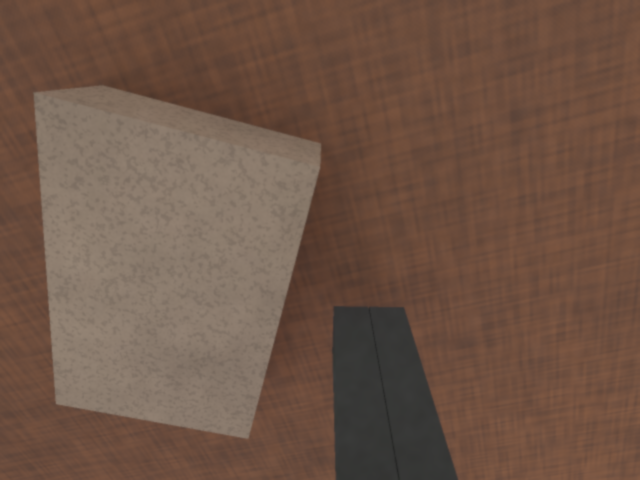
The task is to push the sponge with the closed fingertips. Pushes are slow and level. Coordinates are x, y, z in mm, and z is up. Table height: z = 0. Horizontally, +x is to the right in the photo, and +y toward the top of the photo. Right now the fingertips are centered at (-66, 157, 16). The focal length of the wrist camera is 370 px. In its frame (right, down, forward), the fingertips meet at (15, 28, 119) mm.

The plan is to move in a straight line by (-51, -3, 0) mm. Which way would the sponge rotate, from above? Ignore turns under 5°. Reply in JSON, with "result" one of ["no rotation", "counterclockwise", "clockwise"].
{"result": "clockwise"}
